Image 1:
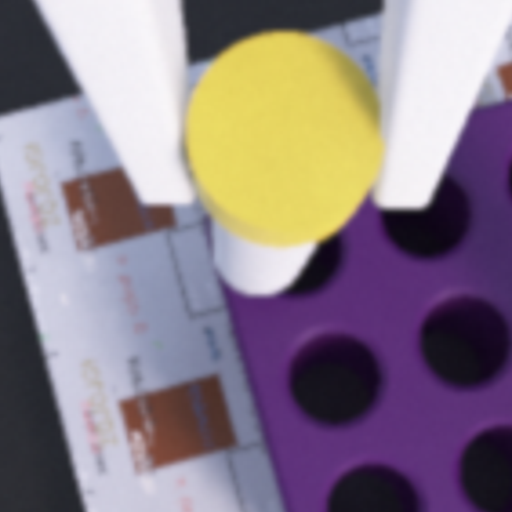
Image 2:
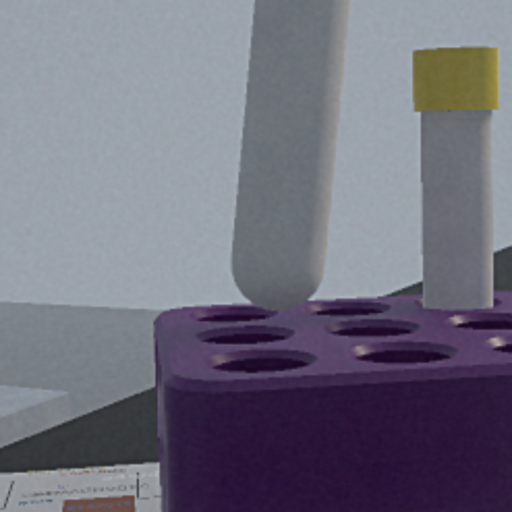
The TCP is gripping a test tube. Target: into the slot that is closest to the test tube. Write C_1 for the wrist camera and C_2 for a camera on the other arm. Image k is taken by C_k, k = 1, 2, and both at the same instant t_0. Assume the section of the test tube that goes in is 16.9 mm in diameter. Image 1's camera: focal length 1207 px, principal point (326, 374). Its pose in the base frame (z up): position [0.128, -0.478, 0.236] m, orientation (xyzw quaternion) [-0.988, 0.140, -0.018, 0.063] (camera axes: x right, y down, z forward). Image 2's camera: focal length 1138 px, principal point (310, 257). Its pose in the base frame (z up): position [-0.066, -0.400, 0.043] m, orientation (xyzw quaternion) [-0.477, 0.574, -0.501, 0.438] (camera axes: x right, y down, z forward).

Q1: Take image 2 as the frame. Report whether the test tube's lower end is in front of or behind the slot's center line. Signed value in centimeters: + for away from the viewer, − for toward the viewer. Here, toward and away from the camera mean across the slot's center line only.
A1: -0.8

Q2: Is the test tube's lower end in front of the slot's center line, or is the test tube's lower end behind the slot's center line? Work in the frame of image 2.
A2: in front

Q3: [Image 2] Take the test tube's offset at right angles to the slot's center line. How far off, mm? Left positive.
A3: -3 mm

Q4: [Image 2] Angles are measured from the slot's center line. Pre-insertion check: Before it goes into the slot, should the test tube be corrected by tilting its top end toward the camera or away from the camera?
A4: Its top end should be tilted 3° toward the camera.

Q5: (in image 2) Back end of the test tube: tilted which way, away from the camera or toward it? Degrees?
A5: Away from the camera, 3°

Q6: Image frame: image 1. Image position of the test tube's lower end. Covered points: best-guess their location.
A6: (257, 253)

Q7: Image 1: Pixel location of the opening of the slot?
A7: (296, 247)

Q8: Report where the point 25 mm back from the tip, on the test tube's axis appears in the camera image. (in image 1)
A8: (261, 237)

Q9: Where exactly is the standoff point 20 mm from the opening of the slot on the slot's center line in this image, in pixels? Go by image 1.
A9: (295, 221)

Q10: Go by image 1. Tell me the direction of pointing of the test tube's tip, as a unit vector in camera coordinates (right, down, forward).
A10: [-0.08, 0.01, 1.00]

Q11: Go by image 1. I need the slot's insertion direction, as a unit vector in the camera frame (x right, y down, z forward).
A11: [-0.02, 0.13, 0.99]

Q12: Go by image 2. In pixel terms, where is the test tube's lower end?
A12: (273, 309)

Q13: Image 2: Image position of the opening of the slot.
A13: (260, 360)

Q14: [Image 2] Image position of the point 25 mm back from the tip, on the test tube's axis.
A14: (286, 169)

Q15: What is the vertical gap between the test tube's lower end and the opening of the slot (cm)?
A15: 1.1

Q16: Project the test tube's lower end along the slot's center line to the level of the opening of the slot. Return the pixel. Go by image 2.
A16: (275, 368)

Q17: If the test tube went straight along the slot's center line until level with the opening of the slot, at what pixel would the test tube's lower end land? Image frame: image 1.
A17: (259, 266)

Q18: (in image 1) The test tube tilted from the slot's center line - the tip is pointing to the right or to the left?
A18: left

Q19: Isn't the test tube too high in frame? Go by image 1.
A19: No
